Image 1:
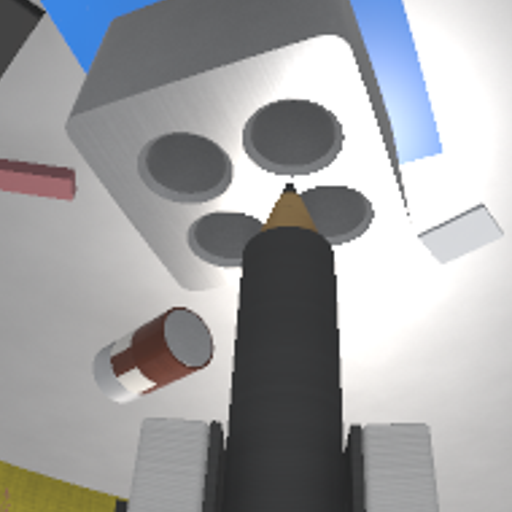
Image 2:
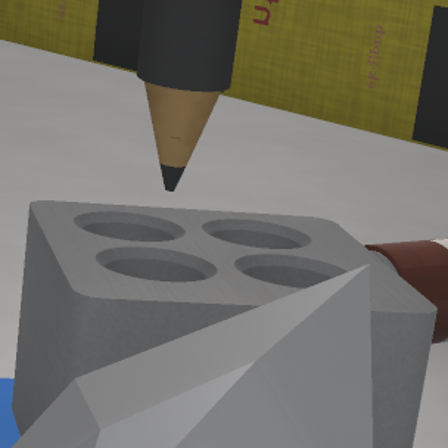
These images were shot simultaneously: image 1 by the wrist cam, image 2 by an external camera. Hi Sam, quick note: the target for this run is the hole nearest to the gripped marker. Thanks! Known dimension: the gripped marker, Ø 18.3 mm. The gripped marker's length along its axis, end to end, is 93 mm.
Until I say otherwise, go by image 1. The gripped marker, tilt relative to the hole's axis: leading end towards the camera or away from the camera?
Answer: away

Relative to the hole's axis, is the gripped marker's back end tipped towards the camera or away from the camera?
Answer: towards
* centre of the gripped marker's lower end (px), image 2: (169, 190)
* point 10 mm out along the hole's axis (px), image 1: (293, 168)

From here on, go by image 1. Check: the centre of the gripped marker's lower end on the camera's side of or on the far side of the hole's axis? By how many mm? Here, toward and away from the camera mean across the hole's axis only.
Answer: far side, 0.4 mm
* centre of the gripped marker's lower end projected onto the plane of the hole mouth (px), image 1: (289, 141)
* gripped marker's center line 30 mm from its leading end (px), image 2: (188, 38)
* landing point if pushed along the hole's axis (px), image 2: (161, 263)
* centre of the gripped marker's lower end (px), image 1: (289, 185)

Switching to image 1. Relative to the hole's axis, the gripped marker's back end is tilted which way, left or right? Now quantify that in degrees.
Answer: left, 1 degree
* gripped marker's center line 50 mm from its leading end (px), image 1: (286, 380)
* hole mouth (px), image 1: (293, 139)
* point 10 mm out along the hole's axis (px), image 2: (162, 215)
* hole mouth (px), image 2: (156, 263)
